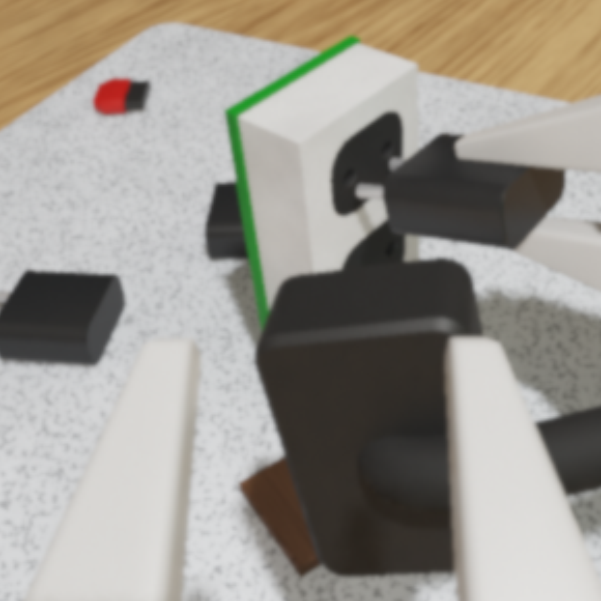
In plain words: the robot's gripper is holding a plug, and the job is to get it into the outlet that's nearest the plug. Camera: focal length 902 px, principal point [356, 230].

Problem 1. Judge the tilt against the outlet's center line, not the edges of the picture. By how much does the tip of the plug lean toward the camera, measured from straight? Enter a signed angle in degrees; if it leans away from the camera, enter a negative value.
-5°

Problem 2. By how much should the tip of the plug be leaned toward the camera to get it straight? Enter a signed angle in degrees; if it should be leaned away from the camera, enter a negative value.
5°

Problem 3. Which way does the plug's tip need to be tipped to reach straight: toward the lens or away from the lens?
Toward the lens, by 5°.

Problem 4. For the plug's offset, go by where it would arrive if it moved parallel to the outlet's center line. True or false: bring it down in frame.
False

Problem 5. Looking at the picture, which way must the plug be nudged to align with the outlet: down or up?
Up

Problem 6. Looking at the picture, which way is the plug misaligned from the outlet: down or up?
Down

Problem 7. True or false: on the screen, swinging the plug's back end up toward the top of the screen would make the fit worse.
True

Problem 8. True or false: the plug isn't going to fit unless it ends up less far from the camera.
True
